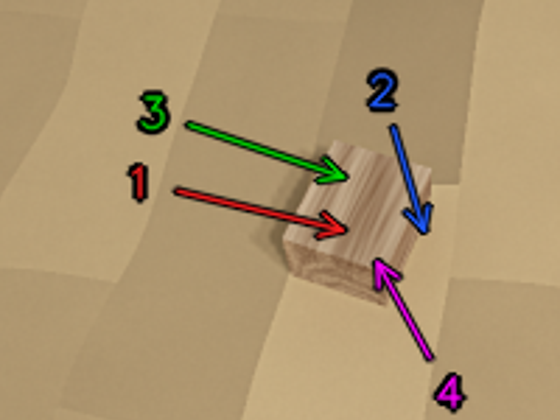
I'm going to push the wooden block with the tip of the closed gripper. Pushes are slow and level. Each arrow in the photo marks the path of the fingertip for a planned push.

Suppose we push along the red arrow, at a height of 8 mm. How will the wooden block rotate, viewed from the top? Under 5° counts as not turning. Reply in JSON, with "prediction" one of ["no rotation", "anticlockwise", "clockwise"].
{"prediction": "anticlockwise"}
